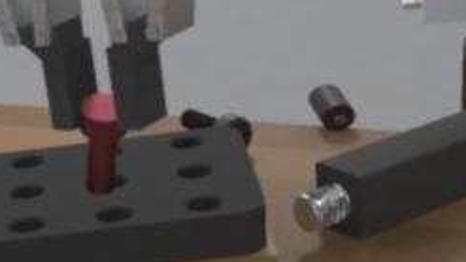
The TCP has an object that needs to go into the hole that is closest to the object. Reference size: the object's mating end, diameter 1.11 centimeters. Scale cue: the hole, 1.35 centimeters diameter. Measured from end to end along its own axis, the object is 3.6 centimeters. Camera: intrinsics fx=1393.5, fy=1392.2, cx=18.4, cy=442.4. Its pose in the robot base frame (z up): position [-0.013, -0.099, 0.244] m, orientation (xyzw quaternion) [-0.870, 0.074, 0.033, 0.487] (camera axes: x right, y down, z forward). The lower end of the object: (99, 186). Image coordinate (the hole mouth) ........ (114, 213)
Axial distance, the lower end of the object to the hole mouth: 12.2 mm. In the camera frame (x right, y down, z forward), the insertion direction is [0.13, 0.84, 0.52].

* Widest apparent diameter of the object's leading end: 29 px
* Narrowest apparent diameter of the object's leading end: 18 px
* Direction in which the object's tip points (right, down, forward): [-0.01, 0.67, 0.74]
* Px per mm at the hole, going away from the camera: 1.0
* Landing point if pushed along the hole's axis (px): (103, 216)
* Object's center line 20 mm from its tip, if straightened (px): (94, 136)
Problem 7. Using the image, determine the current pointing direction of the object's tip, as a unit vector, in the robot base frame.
[-0.11, 0.29, -0.95]
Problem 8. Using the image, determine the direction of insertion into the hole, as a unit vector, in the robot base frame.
[0.00, 0.00, -1.00]
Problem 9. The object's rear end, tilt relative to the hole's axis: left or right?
Right
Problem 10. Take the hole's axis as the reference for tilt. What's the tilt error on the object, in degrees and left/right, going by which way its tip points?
8° left
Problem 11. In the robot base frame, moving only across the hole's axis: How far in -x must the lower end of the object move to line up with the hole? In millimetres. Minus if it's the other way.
-4.6
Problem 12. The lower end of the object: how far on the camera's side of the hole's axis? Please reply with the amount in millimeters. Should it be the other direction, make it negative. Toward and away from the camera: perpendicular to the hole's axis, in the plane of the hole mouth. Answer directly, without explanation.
0.8
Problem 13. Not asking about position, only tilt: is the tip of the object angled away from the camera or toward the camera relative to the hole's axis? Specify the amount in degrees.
16° away
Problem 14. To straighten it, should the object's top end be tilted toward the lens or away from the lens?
Away from the lens, 16 degrees.
